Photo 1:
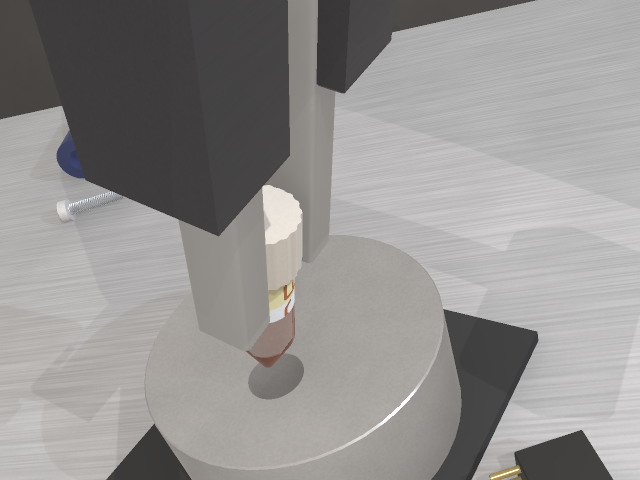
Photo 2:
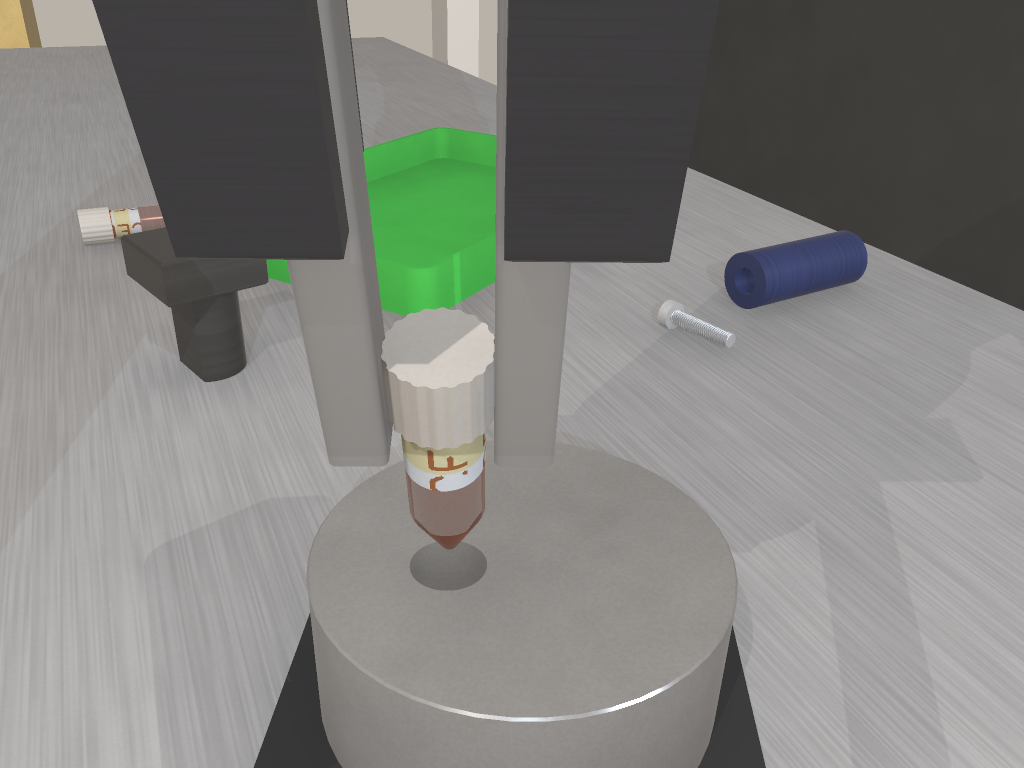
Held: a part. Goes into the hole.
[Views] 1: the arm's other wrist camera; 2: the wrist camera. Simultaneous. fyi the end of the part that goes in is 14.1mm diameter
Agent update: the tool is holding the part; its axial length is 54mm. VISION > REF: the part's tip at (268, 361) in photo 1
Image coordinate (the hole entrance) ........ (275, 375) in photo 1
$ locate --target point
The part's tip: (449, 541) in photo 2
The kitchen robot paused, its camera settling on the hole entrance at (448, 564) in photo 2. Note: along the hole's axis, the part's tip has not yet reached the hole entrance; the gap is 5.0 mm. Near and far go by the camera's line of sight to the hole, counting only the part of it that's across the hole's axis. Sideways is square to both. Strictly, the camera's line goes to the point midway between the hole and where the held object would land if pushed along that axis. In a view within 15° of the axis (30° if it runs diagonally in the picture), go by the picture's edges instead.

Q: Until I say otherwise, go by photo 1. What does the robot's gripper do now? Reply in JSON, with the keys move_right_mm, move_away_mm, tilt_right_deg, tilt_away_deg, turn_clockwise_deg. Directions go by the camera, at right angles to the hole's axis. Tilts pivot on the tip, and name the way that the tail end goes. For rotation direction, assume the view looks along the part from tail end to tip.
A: {"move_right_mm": 0.3, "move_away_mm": -0.8, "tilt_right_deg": -11, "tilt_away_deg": 15, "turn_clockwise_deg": 0}
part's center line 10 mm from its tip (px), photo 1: (266, 339)
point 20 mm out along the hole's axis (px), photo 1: (251, 322)
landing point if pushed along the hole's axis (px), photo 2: (449, 562)
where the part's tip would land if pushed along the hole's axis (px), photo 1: (273, 374)
